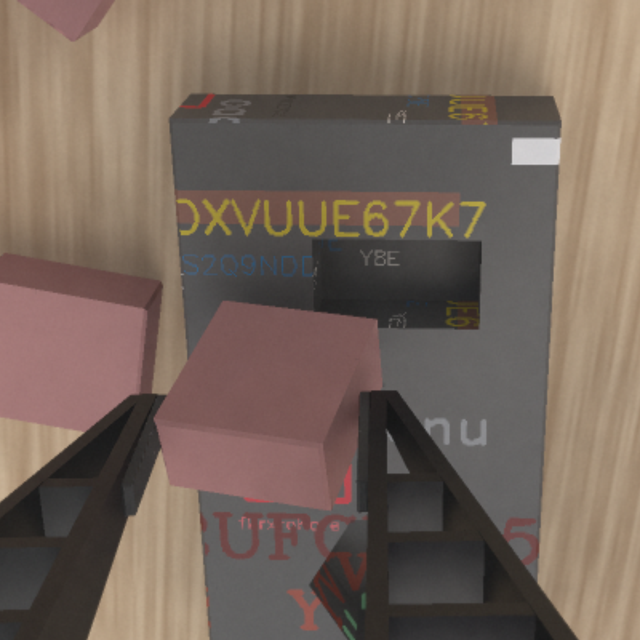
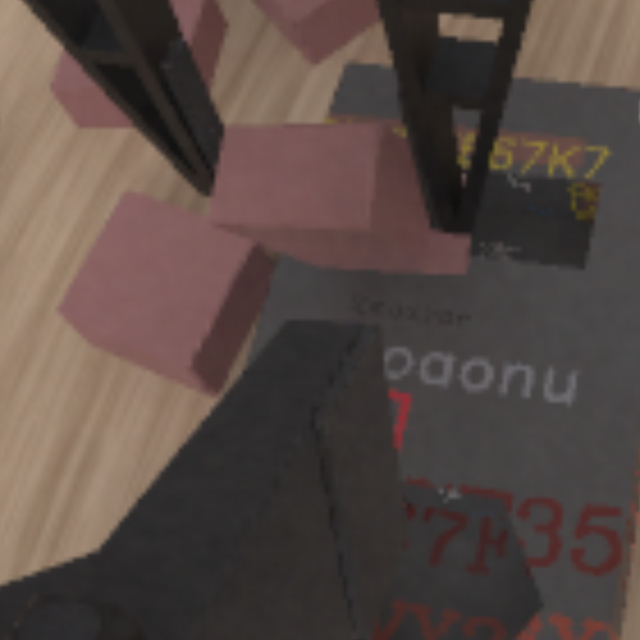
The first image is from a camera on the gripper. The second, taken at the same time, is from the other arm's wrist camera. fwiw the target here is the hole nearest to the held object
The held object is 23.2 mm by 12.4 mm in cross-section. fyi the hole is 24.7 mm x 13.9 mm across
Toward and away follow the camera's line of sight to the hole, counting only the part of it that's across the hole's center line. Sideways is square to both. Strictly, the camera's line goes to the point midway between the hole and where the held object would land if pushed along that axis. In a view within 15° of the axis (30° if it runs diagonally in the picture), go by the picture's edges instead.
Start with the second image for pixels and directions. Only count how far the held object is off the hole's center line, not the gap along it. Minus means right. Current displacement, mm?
15 mm
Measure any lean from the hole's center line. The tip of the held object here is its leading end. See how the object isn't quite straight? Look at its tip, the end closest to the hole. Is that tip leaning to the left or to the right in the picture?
Right
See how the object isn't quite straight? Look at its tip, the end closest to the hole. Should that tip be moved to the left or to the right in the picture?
Left
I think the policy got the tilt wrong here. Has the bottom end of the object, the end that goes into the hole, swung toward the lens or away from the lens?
away
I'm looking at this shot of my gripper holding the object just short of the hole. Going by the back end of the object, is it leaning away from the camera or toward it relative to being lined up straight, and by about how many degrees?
Toward the camera, 8°
